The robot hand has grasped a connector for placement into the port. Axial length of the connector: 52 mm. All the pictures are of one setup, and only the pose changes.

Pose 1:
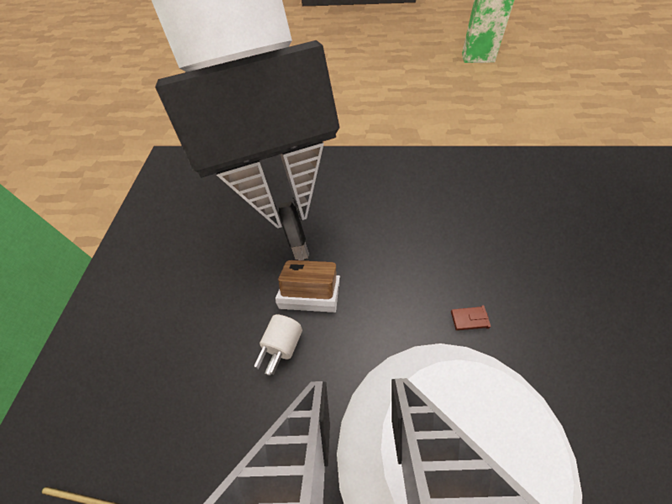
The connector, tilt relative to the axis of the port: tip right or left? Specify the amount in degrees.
right, 11°
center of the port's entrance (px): (296, 266)

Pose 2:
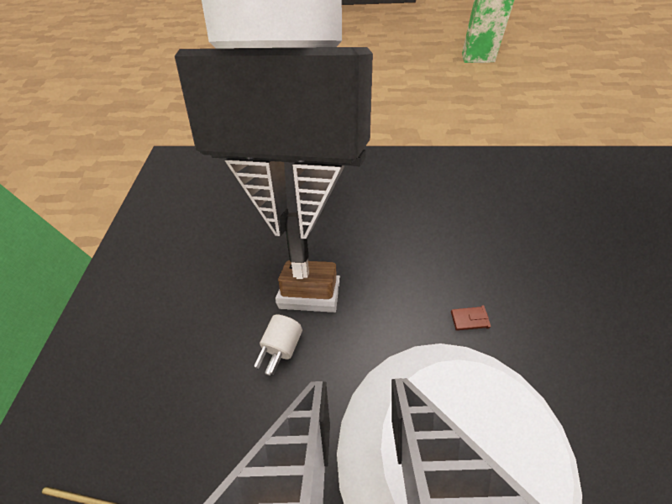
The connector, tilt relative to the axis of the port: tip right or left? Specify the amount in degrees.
right, 1°
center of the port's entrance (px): (296, 266)

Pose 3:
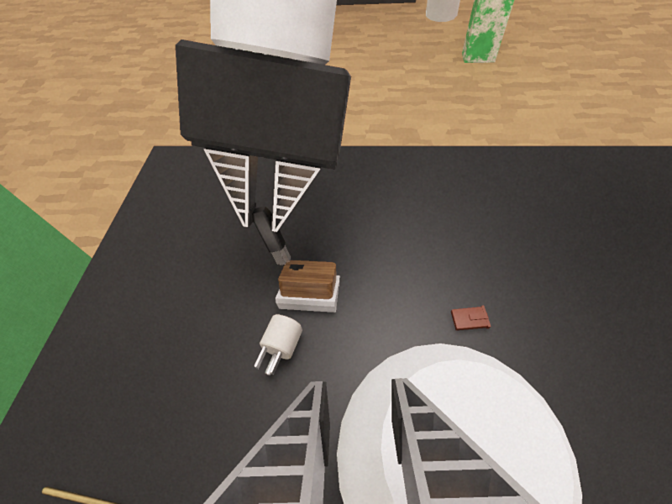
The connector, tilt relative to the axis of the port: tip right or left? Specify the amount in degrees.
right, 17°
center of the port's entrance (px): (296, 266)

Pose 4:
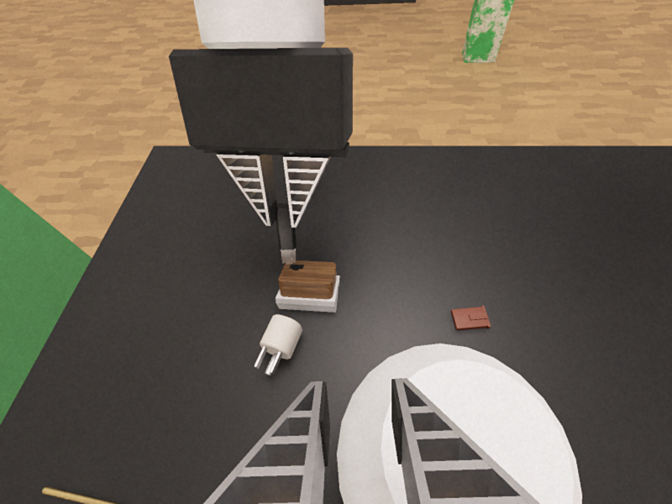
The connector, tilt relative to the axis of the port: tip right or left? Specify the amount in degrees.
0°
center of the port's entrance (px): (296, 266)

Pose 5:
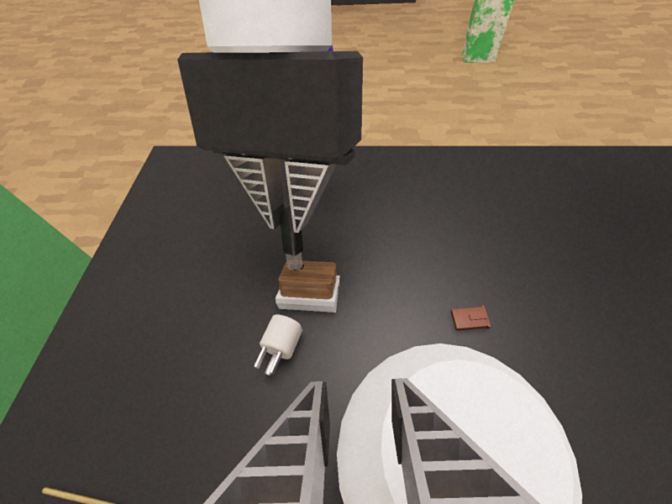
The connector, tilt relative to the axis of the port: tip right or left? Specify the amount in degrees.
0°
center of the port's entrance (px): (296, 266)

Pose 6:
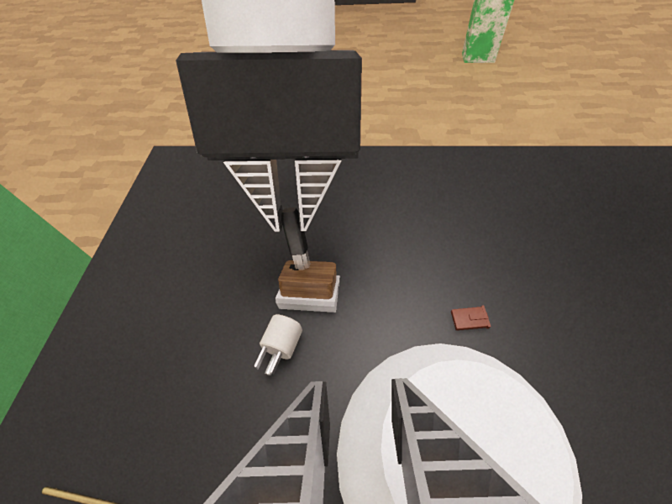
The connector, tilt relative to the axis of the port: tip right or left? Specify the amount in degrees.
right, 8°
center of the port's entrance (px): (296, 266)

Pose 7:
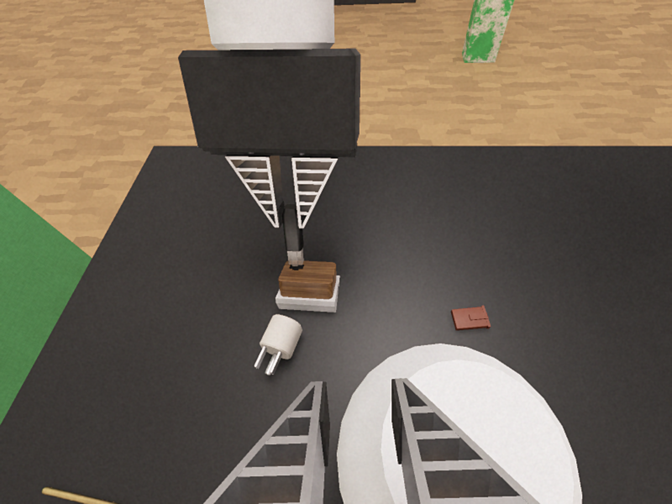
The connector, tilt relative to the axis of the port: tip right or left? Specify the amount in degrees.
0°
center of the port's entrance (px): (296, 266)

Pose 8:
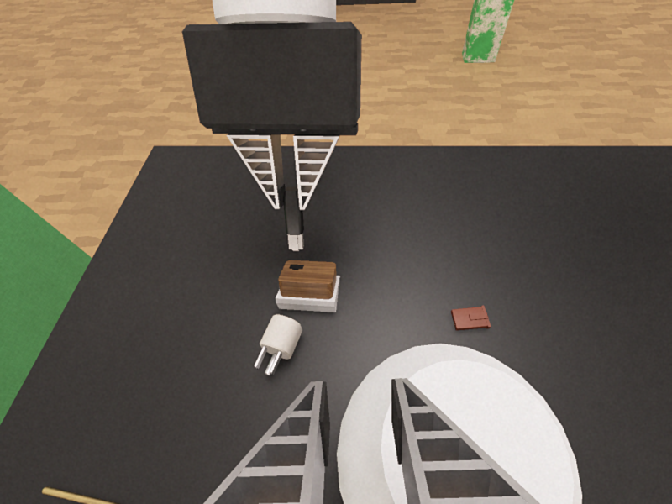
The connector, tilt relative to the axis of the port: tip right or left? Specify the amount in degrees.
left, 1°
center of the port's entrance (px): (296, 266)
